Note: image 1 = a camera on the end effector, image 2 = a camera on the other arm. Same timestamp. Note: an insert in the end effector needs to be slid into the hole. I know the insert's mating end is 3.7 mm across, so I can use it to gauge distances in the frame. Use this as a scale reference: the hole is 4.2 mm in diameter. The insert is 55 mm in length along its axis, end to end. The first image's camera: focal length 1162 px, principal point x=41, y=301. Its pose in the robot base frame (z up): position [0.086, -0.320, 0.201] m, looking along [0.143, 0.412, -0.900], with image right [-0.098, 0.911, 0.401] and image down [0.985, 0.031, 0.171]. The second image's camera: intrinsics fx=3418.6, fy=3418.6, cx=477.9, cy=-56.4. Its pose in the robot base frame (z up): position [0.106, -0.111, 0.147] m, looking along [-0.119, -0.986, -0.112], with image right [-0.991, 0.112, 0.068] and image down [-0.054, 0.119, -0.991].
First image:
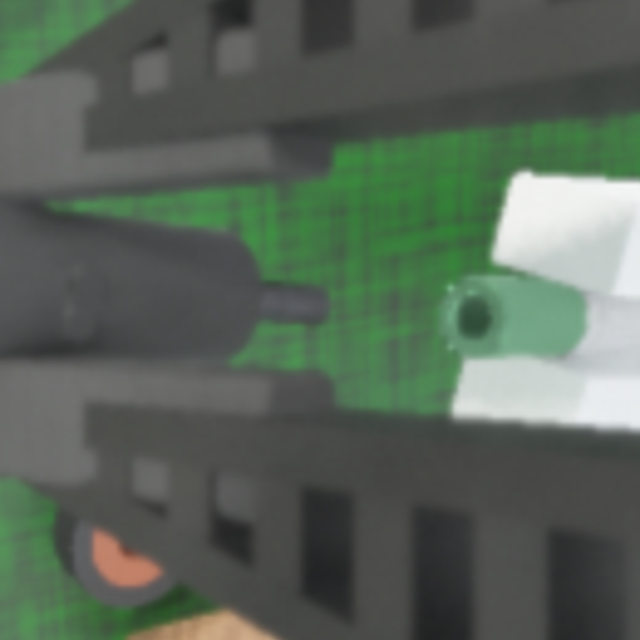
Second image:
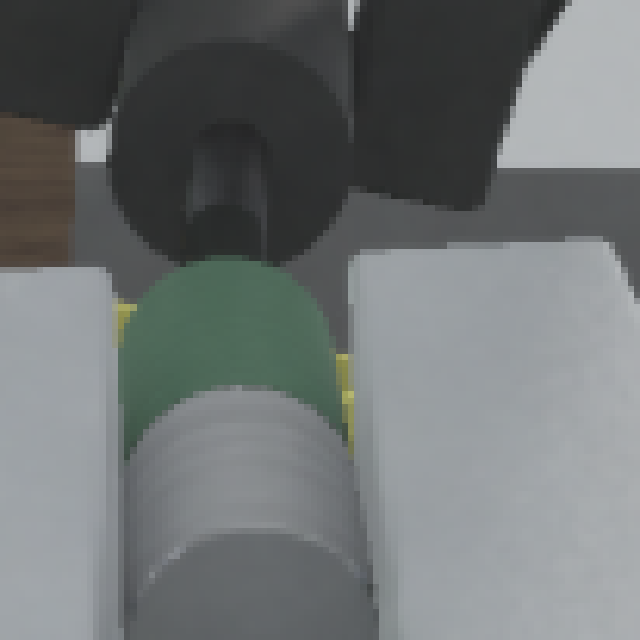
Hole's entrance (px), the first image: x=471, y=317
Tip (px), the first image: x=317, y=306
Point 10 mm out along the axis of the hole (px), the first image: x=399, y=318
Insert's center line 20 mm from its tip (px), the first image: x=136, y=290
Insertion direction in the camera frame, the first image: [0.85, 0.00, 0.53]
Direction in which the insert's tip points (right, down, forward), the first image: [0.85, 0.06, 0.53]
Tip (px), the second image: x=224, y=240
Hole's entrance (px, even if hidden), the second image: x=225, y=354
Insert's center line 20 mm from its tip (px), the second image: x=234, y=108
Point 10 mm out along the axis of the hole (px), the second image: x=216, y=262
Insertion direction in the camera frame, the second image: [0.11, 0.26, -0.96]
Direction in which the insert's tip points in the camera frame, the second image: [0.05, 0.24, -0.97]
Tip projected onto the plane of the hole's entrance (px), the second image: x=242, y=408
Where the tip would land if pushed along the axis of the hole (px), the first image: x=454, y=305

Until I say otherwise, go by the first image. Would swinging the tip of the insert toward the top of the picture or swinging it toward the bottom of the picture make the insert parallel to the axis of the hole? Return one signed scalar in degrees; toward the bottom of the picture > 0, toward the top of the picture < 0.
-3.7

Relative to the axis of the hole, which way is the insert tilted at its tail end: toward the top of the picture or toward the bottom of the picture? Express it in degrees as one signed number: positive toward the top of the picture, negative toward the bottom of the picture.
+3.7

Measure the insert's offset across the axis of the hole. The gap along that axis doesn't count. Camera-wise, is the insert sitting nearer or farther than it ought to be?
farther

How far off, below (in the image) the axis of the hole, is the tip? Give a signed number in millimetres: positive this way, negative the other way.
-1.2
